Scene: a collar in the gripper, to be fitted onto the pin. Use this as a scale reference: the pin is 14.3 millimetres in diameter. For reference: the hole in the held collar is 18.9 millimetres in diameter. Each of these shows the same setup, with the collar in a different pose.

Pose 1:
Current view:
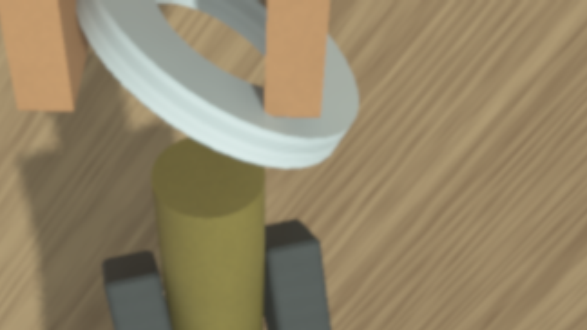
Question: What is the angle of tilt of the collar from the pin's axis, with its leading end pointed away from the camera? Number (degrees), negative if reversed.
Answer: -7

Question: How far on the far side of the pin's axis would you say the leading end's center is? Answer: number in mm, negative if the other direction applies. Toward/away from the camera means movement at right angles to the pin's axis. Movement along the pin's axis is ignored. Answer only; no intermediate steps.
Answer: 2.6

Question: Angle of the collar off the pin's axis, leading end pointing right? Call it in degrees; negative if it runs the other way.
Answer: -30

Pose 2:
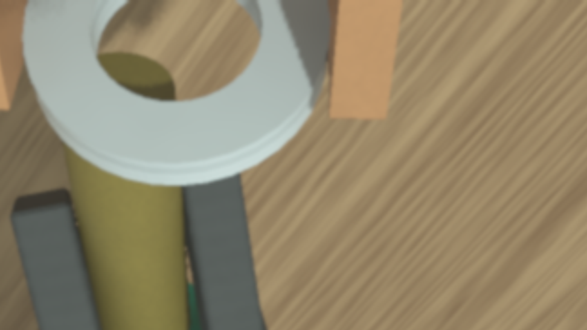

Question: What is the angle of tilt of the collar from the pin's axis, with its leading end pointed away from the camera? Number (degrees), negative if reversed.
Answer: 15

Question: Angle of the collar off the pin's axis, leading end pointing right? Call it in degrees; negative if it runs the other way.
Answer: 3
